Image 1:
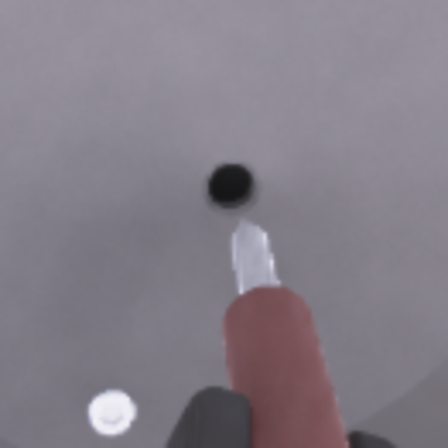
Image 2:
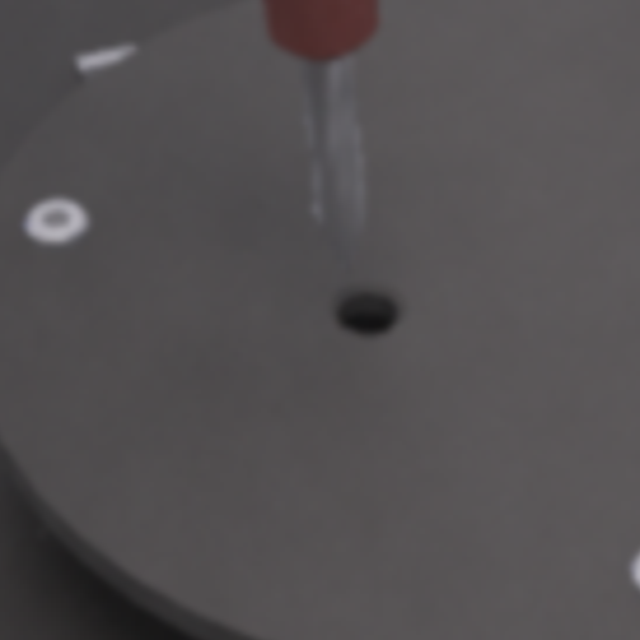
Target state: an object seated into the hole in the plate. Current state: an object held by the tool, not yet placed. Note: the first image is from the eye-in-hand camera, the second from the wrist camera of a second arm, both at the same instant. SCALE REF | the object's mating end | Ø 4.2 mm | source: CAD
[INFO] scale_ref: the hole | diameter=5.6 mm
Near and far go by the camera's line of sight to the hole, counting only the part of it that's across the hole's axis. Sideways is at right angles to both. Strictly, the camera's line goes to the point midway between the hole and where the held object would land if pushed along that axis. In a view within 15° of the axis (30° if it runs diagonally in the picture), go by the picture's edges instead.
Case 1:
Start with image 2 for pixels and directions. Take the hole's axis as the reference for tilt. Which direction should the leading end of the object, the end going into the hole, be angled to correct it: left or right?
left
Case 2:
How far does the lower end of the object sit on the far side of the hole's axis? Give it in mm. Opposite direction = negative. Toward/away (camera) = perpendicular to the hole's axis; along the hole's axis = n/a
-1.1
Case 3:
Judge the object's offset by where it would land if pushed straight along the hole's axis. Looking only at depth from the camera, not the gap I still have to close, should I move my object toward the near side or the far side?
Toward the far side.
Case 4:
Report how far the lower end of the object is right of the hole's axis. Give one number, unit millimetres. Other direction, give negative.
-2.0
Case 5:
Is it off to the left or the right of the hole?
left
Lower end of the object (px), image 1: (244, 220)
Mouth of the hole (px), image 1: (232, 188)
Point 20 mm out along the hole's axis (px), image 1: (255, 246)
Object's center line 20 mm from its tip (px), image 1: (261, 299)
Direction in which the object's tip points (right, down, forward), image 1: [-0.12, -0.20, 0.97]
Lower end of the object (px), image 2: (346, 270)
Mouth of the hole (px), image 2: (368, 308)
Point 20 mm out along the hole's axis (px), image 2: (372, 134)
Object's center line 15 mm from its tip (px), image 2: (333, 133)
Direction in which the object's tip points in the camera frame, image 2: [0.08, 0.80, 0.60]
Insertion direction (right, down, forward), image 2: [0.00, 0.78, 0.62]
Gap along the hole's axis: 5.6 mm
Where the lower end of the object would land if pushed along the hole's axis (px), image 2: (346, 316)
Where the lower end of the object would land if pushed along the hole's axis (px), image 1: (238, 205)
